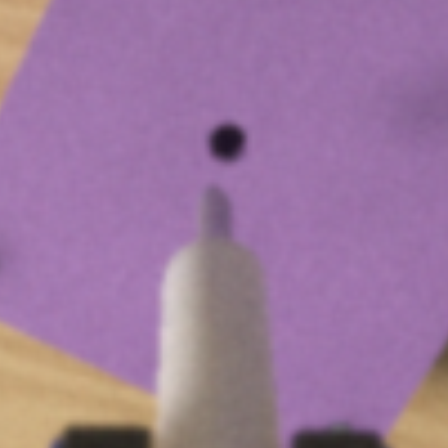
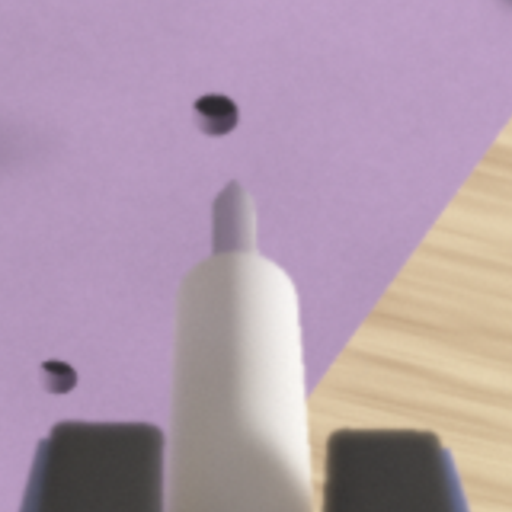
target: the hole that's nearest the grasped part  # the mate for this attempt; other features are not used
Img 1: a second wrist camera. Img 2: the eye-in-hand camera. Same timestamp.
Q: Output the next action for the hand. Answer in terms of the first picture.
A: Swing the grasped part's tail end 8.2° up in the image, pivoting on its tip. Shift the grasped part 2.0 mm right and 1.4 mm up in the image. Then slide it straight in.

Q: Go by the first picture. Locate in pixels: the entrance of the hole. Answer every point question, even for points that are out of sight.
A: [227, 143]

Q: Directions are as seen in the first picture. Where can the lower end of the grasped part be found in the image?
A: [213, 185]

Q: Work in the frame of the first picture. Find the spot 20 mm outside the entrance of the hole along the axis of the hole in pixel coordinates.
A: [234, 187]

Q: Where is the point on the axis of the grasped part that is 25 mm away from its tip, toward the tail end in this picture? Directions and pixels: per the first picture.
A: [216, 290]

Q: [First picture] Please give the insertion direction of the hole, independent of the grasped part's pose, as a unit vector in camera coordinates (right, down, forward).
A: [-0.02, -0.36, 0.93]

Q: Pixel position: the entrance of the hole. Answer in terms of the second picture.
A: [214, 115]

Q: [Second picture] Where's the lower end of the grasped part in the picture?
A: [233, 181]

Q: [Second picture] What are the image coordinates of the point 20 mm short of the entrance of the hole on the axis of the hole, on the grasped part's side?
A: [209, 230]

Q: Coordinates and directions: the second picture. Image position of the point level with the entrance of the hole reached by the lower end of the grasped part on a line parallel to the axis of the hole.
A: [235, 103]

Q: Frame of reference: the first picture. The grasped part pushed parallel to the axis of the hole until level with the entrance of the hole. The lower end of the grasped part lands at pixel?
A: [210, 155]
